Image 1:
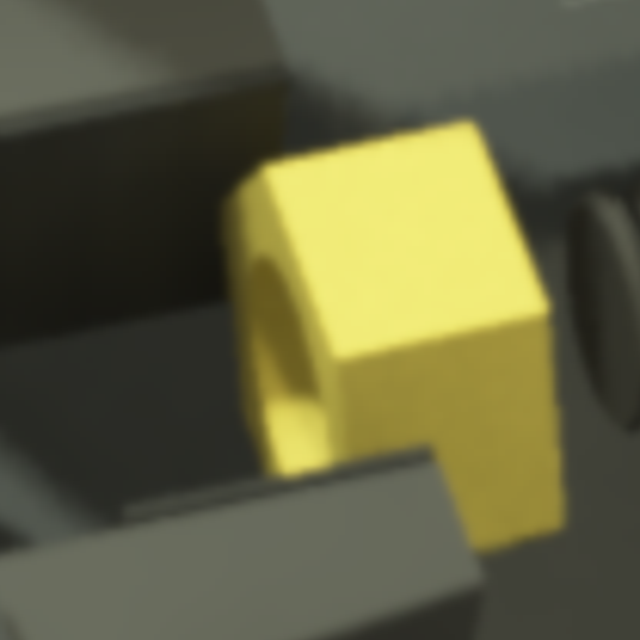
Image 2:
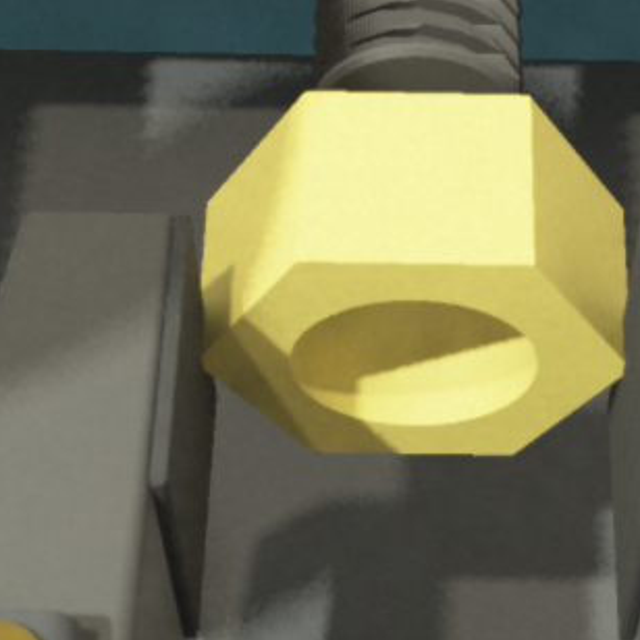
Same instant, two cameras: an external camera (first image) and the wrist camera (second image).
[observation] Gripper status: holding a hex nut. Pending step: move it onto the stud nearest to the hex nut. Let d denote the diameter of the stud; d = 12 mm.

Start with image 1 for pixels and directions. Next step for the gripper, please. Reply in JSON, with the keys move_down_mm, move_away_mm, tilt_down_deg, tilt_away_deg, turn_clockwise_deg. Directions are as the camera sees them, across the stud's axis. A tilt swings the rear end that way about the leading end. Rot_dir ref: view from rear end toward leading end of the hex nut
{"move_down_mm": 0.0, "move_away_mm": 0.0, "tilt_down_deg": 0, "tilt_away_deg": 0, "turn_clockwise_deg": 0}

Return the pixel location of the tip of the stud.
[602, 315]

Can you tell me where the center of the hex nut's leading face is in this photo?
[492, 340]

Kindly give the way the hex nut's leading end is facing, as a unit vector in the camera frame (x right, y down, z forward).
[0.96, -0.24, 0.14]

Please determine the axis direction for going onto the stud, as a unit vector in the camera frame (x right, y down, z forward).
[0.96, -0.23, 0.14]

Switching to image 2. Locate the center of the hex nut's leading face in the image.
[415, 201]

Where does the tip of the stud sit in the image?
[417, 119]

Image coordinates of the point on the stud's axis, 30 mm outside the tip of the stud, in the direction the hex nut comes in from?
[409, 625]

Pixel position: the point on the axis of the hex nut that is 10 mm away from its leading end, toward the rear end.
[413, 362]

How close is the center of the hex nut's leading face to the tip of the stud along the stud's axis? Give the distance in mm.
6 mm

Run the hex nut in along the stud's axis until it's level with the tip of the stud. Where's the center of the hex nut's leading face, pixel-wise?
[417, 119]

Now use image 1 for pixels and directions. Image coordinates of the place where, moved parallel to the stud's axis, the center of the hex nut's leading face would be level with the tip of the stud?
[602, 315]
